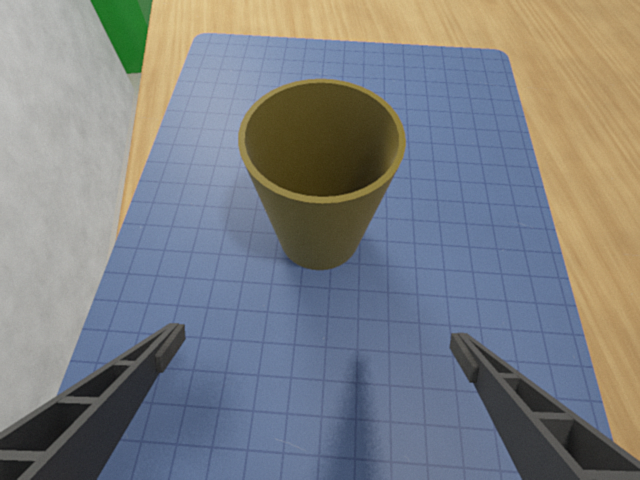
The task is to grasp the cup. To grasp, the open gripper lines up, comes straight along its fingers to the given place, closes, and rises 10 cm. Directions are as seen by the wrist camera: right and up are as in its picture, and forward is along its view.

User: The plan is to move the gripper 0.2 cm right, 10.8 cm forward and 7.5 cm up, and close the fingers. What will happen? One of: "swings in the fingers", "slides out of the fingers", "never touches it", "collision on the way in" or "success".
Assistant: success

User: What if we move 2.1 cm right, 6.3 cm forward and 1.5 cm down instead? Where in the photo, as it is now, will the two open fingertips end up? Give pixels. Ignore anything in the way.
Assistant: (265, 330) and (448, 336)

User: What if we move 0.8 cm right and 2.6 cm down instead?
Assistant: (207, 401) and (471, 410)

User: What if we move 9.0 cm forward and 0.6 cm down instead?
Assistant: (237, 305) and (399, 310)

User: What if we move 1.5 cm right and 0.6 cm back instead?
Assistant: (222, 335) and (497, 344)

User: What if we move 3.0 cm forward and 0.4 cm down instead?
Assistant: (209, 323) and (426, 330)

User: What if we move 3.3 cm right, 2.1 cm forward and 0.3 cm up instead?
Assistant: (280, 312) and (510, 319)

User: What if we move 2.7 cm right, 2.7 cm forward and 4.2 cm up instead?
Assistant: (267, 222) and (489, 230)

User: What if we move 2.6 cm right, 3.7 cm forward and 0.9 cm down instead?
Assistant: (268, 330) and (478, 337)
